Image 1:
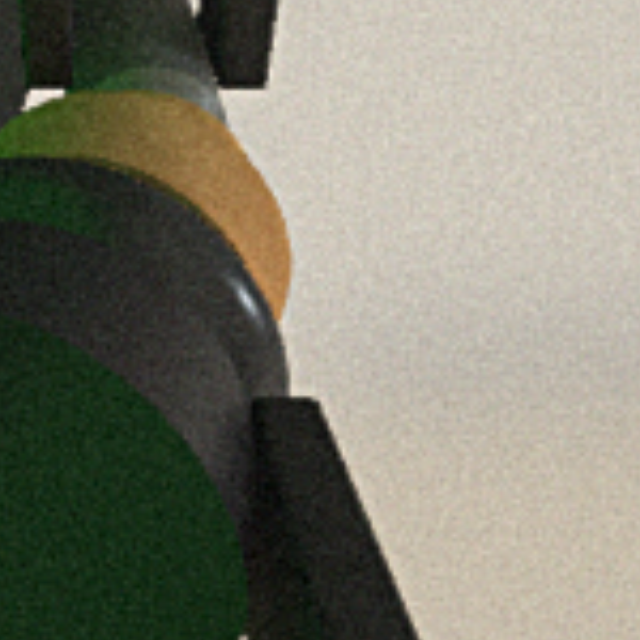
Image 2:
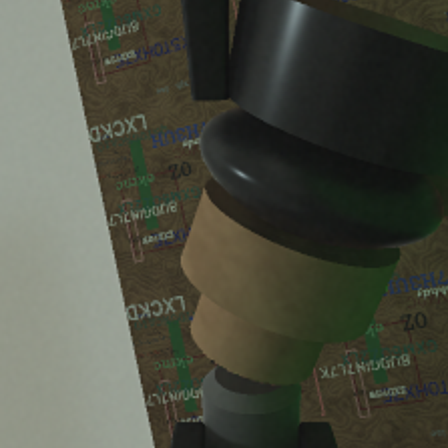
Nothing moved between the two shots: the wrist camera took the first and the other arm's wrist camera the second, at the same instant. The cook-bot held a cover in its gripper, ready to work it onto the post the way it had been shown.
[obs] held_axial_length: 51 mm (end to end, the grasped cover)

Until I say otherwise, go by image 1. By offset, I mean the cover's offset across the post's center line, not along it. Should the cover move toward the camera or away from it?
toward

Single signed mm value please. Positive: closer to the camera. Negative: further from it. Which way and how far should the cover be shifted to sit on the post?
1.7

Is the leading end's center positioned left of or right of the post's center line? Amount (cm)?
Left, 0.05 cm

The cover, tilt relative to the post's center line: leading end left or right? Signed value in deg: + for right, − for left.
18.9

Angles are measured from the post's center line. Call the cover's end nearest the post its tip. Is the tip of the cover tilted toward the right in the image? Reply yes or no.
yes

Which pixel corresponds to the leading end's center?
[153, 183]

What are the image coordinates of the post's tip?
[151, 147]

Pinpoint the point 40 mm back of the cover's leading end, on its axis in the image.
[21, 442]

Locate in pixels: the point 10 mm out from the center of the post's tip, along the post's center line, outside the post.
[162, 201]

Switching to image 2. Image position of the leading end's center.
[251, 347]

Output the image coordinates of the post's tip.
[250, 374]

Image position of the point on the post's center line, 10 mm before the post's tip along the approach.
[250, 315]

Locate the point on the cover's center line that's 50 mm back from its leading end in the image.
[377, 26]

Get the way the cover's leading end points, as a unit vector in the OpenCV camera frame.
[-0.29, 0.89, 0.36]

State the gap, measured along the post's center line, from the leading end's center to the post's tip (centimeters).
0.37 cm

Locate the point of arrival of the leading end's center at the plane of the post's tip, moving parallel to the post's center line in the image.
[251, 367]

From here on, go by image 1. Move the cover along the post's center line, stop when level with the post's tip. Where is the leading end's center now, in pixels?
[149, 164]
